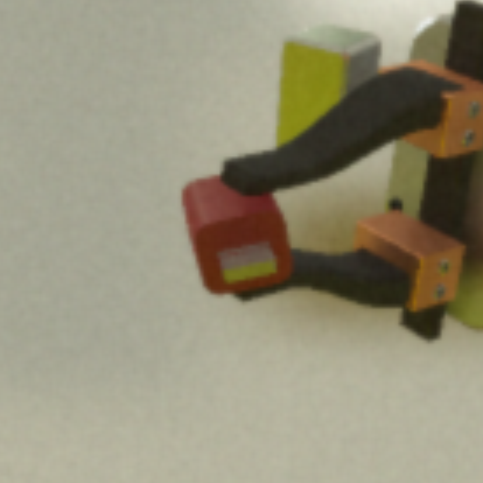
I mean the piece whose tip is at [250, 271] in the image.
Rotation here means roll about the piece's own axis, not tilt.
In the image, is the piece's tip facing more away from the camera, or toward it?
toward
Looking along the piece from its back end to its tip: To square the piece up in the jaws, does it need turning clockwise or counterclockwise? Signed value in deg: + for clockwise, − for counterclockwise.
-14
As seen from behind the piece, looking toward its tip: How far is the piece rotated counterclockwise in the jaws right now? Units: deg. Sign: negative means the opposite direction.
-14
